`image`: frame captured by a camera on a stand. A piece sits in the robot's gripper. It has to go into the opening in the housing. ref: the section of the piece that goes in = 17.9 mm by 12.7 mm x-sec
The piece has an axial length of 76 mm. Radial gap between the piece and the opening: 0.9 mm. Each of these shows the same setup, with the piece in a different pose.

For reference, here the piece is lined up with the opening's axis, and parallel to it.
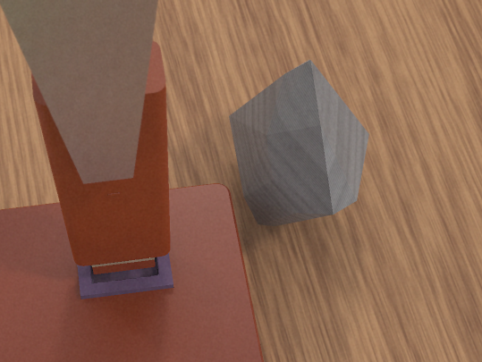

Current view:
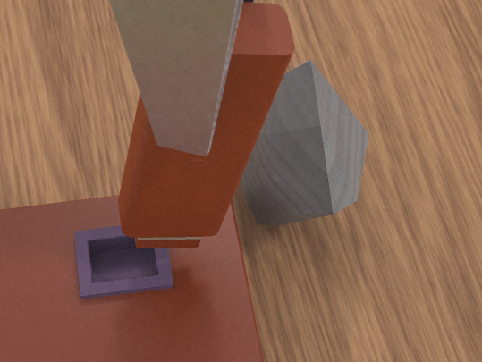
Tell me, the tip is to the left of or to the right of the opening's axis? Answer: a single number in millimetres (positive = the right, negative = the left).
12.6

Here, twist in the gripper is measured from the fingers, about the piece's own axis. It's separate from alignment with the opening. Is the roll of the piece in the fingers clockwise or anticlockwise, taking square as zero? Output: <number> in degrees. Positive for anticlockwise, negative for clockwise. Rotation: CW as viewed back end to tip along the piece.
23

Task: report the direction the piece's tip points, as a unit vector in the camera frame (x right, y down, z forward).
[-0.16, 0.44, 0.88]
